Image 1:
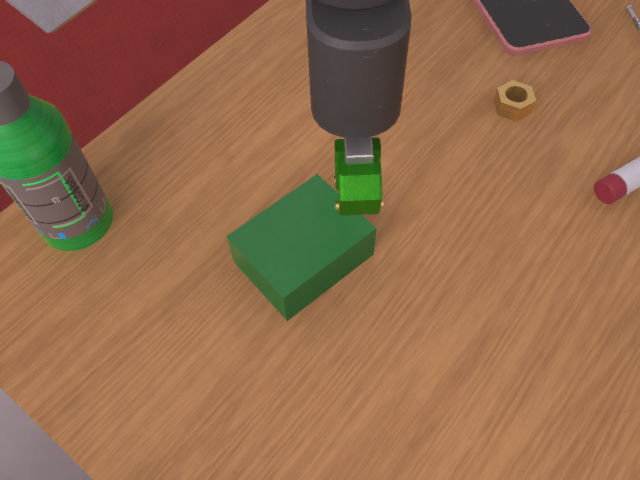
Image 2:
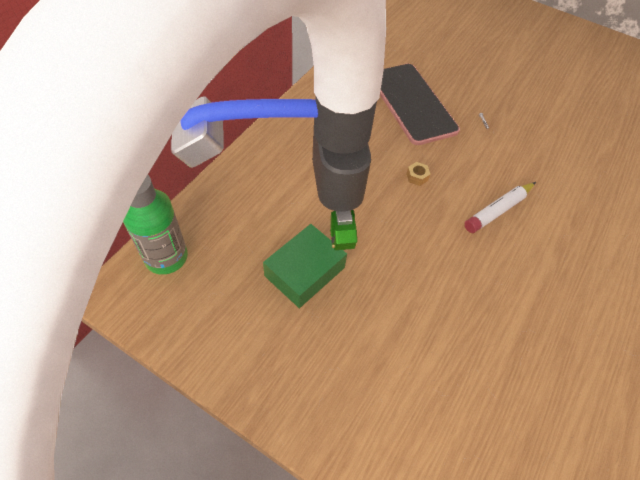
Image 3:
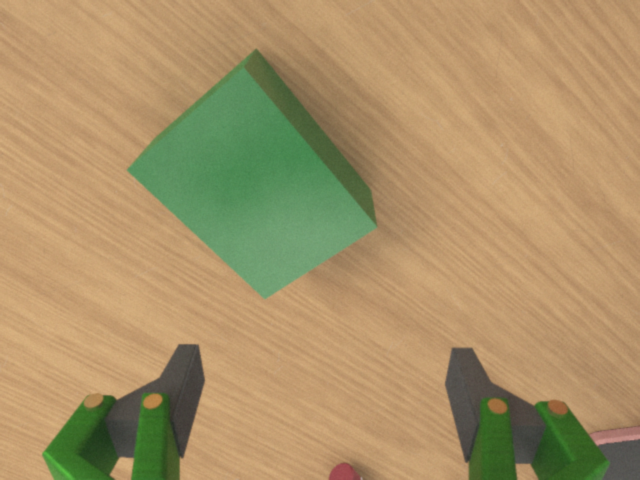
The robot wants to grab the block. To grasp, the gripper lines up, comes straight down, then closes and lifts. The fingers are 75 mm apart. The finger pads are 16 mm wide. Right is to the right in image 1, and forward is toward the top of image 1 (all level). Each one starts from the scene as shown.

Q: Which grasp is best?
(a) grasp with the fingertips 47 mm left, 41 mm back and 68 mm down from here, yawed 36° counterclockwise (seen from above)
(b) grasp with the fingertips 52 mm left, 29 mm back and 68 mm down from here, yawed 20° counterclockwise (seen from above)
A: (a)

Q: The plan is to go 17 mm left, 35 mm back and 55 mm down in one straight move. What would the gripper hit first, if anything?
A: The block

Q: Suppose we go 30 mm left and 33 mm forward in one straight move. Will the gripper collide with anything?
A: No.

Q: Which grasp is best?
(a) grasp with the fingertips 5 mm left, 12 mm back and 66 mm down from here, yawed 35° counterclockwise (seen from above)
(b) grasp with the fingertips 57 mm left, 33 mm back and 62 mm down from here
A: (a)

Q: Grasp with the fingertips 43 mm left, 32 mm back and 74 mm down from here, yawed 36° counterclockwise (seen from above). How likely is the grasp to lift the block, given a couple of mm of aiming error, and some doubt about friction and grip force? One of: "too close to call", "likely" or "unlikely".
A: likely

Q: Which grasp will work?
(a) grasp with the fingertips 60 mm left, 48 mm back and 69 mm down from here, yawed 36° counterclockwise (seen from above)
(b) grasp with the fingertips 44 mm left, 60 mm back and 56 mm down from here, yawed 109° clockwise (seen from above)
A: (a)

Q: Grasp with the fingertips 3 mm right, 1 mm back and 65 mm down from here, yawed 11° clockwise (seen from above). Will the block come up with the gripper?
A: No

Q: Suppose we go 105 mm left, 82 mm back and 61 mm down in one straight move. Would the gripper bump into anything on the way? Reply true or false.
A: false

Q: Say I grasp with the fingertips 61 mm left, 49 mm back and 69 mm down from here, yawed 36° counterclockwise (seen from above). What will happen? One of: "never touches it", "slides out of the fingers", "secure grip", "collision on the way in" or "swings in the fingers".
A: secure grip

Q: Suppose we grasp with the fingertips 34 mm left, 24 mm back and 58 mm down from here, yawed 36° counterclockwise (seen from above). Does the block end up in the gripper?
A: Yes.

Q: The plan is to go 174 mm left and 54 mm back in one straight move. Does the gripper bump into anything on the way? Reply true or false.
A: true

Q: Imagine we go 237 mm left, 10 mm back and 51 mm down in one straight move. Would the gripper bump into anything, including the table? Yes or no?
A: Yes
